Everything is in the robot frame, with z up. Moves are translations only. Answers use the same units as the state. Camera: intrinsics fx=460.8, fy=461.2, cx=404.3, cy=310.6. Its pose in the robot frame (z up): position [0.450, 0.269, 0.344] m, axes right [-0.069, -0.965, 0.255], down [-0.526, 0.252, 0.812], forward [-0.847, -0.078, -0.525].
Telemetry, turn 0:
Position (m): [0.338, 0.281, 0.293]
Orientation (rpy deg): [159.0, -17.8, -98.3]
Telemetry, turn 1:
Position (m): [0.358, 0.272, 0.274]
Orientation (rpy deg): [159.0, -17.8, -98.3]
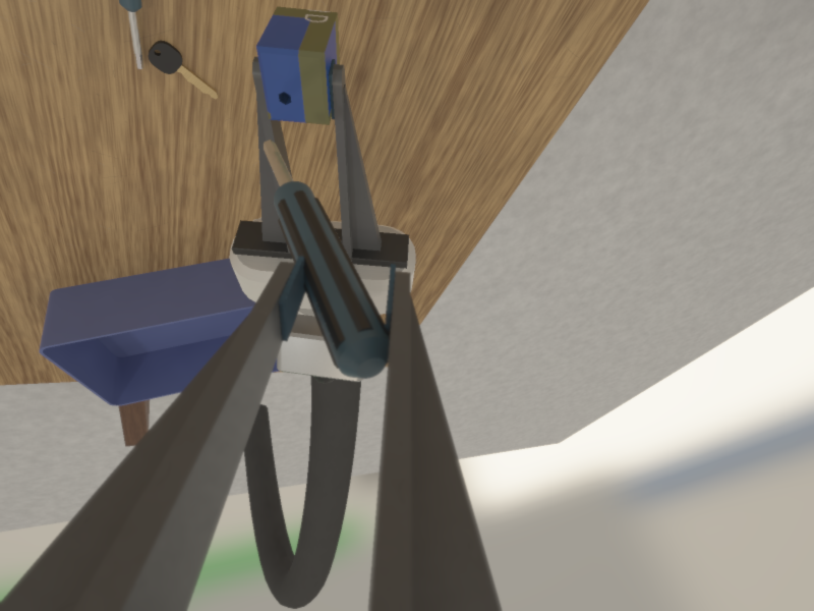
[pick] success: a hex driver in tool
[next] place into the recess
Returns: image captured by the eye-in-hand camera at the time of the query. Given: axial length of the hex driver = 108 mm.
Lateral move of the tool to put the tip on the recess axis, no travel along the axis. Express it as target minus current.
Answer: [0.002, -0.001, 0.000]
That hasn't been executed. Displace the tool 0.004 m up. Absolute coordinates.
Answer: [0.358, 0.272, 0.278]
